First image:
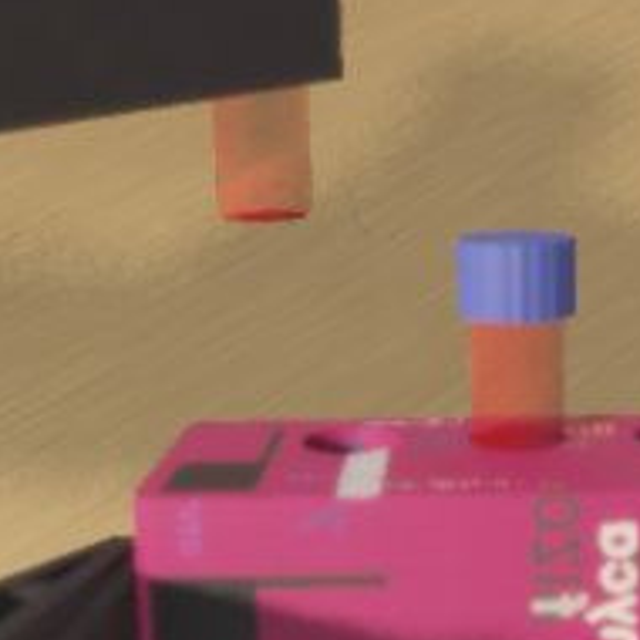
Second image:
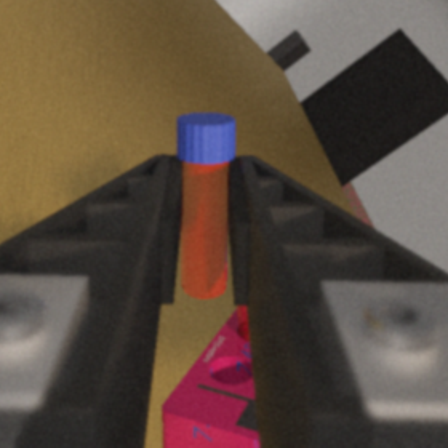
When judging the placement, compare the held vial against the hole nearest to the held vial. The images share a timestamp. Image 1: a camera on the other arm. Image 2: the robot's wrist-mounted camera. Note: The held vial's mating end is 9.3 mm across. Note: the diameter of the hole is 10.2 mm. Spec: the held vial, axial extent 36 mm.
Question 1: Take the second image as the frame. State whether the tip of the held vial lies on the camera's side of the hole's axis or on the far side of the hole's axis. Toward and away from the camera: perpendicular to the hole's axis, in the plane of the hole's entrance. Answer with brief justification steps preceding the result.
The second image: leading end at (204, 288), hole at (231, 370)
The first image: leading end at (265, 216), hole at (351, 440)
Let g be the gap along the axis, d the offset away from the second image's camera, and s the offset to the right in the second image
s ≈ -5.6 mm
In the second image it looks 15.0 mm out along the axis: 0.83 g + 0.56 d + 0.01 s = 15.0
In the first image it looks -7.8 mm across the axis (right is positive): 0.95 d + 0.31 s = -7.8
Solving: g = 22.4 mm, d = -6.4 mm
Final answer: Camera's side
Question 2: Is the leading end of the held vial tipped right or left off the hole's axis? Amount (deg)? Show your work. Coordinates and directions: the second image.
Leading end at (204, 288)
30 mm back along its center line: (205, 147)
If it were straight, that would be at (201, 147)
The difference has a component of 4.4 px right
At about 5.01 px/mm, that's 4.4 / 5.01 = 0.9 mm
Its rear end leans asin(0.9 / 30) = 2° that way, so its leading end points left
Final answer: Left, 2 degrees
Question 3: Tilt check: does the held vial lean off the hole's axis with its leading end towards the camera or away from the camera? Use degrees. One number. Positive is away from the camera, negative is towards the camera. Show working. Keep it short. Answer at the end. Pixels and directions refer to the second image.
If it were straight, the held vial would be seen about 62° from end-on
It's seen about 62° from end-on
Its rear end leans 62 - 62 = 0°
Final answer: 0
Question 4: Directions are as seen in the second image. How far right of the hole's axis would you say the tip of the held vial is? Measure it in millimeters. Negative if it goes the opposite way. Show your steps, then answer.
Leading end at (204, 288), hole at (231, 370)
Gap along the axis ≈ 22.4 mm
Pushed straight in, it lands at (205, 388)
Its miss has a component of 25.8 px left
Scale that way ≈ 4.63 px/mm
Offset = 25.8 / 4.63 = 5.6 mm
Final answer: -5.6
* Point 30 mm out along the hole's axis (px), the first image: (341, 139)
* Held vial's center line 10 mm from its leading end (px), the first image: (260, 114)
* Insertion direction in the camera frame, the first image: [0.01, 0.98, 0.19]
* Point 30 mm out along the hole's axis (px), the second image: (229, 240)
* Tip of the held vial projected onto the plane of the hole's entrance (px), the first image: (275, 434)
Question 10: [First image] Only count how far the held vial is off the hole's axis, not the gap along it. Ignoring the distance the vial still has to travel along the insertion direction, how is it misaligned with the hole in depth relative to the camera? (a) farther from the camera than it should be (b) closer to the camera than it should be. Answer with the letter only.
a
